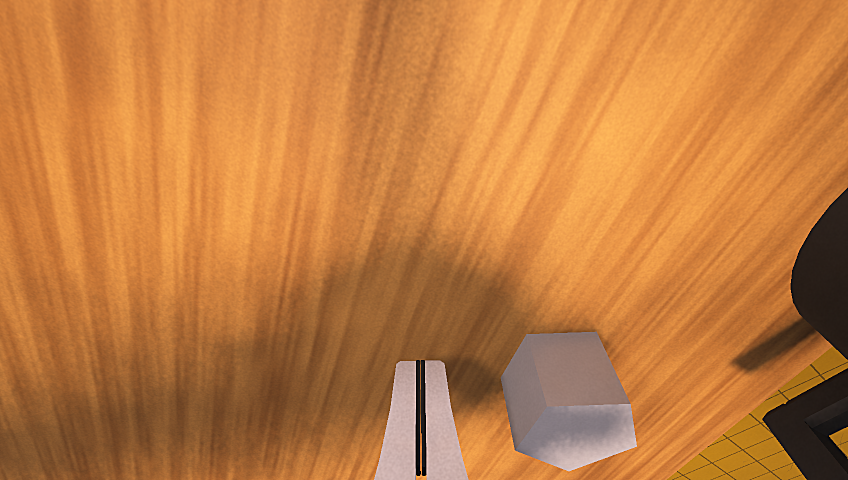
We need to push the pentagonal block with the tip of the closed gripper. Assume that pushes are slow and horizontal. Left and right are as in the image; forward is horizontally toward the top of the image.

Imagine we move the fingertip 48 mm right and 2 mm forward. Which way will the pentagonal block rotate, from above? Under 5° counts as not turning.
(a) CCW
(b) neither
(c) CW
c

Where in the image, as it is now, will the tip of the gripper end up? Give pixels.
[579, 359]
